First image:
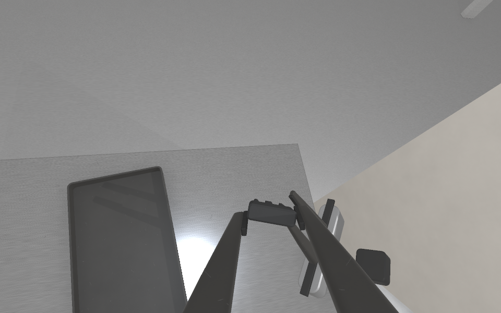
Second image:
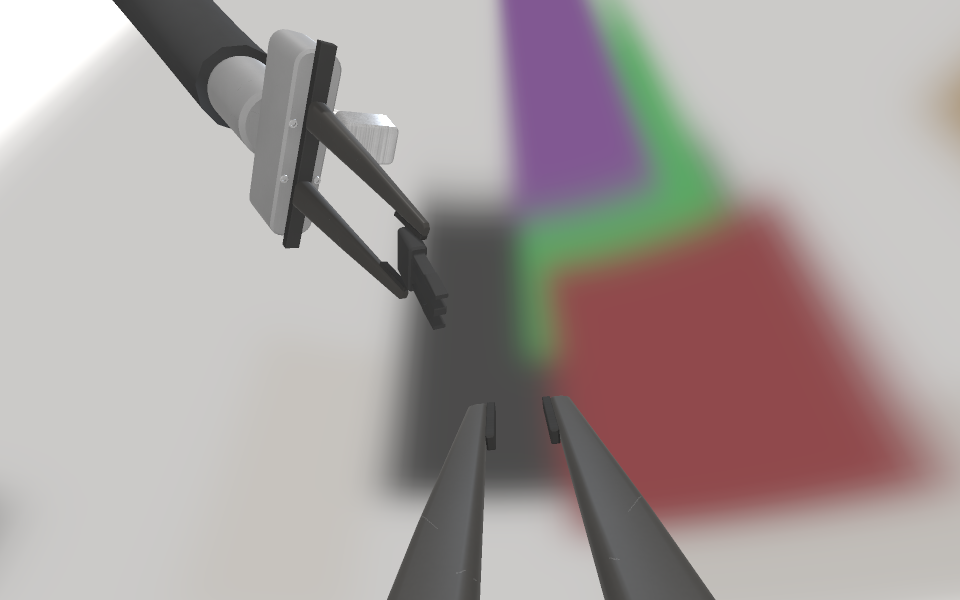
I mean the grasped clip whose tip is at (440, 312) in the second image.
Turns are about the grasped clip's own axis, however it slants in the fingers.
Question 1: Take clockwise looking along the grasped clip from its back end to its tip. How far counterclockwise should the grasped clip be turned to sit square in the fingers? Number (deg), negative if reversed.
16.1
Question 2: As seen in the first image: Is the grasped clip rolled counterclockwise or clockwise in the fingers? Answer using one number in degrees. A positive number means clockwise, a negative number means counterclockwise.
16.1
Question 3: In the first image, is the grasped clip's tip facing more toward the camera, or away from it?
away
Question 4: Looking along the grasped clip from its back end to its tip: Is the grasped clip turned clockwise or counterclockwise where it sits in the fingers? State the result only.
clockwise
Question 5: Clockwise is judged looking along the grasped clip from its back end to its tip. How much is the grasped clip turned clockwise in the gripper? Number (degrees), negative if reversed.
16.1
